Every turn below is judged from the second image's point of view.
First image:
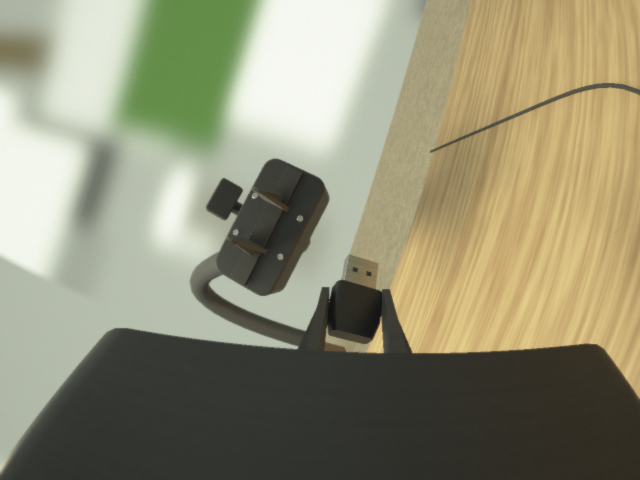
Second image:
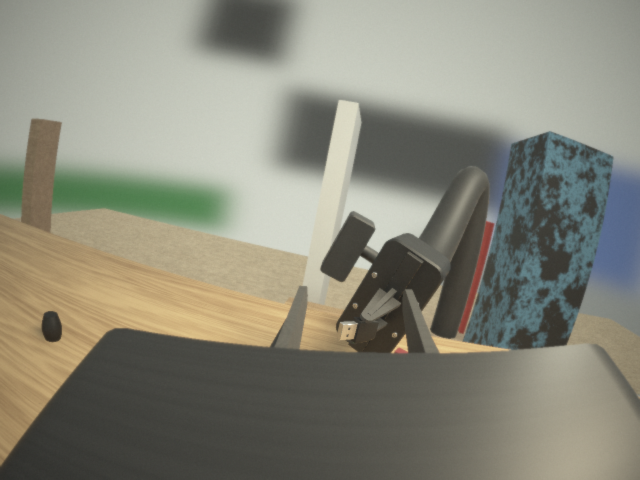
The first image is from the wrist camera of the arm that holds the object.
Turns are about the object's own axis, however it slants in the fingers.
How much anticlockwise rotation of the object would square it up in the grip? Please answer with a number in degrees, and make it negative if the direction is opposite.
-18
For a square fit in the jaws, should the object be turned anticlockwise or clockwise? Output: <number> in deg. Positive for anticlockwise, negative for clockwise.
-18
